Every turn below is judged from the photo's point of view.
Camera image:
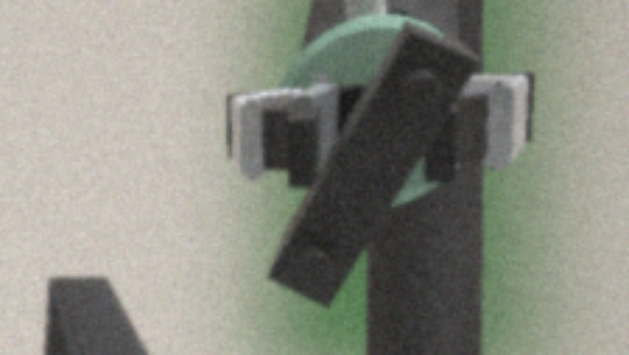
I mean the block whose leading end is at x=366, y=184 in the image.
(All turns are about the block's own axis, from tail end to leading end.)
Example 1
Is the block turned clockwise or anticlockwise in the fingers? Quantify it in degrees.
29 degrees clockwise

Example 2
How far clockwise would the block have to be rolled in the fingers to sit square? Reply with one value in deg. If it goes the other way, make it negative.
-29
